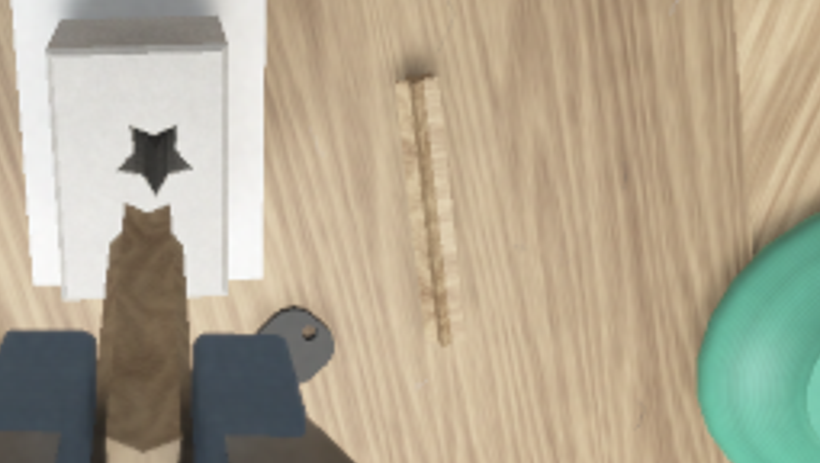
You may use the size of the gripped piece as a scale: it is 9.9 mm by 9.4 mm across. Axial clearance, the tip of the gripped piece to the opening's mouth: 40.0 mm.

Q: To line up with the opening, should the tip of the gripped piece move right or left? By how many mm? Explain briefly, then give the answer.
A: Leading end at (146, 233), opening at (154, 157)
Gap along the axis ≈ 40.0 mm
Pushed straight in, it lands at (148, 157)
Its miss has a component of 6.8 px left
Scale that way ≈ 6.11 px/mm
Offset = 6.8 / 6.11 = 1.1 mm
=> 1.1 mm right
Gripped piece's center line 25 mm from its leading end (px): (145, 301)
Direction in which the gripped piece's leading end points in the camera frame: [0.00, -0.43, 0.90]
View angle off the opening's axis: 14°
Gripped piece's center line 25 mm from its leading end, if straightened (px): (145, 301)
